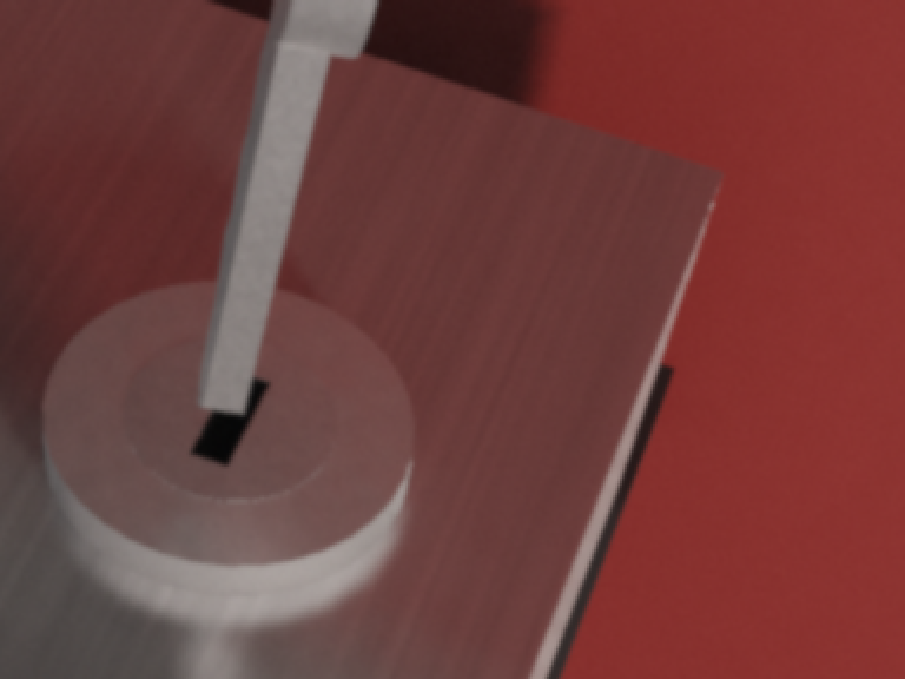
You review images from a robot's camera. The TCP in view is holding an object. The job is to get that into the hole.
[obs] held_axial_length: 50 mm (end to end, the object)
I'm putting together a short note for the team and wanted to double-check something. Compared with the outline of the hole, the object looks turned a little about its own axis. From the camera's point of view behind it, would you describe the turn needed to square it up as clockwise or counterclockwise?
Clockwise
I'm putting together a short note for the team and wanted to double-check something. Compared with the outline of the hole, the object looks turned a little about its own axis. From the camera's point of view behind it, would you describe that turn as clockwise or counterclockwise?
Counterclockwise
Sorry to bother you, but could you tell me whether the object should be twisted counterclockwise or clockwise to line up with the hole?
Clockwise
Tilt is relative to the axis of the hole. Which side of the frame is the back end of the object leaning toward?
Right
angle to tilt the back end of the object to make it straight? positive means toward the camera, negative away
-3°
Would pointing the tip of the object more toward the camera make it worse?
No
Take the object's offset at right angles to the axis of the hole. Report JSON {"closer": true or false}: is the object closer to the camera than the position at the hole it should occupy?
{"closer": true}
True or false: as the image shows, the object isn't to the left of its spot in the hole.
False
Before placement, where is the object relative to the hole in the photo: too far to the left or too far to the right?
It's too far to the left.
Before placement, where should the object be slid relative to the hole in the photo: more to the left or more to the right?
It should be slid more to the right.
